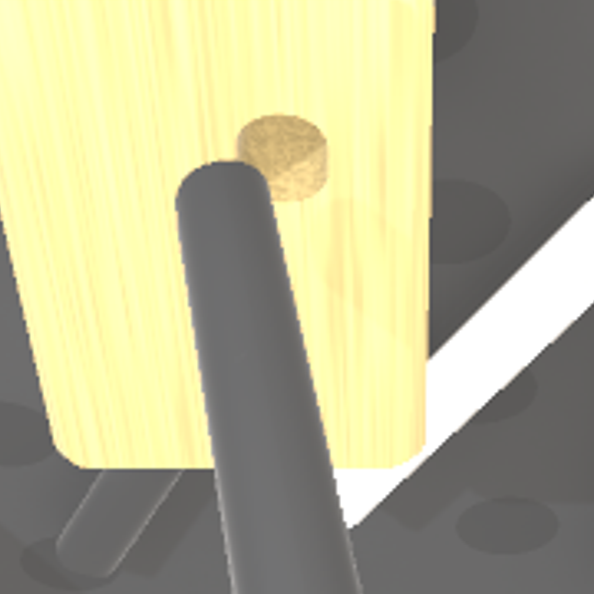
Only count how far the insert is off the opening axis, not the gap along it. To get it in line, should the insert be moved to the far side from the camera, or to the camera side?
To the far side from the camera, 2.3 mm.

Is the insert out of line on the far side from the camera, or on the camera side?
On the camera side, 2.3 mm.

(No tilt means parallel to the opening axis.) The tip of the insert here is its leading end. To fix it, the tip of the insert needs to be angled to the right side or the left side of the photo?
It needs to be angled to the right side.

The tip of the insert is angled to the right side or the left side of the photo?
It is angled to the left side.

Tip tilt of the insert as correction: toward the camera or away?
As correction, the tip should be tilted 8° toward the camera.

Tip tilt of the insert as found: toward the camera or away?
As found, the tip is tilted 8° away from the camera.

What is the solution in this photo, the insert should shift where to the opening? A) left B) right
B
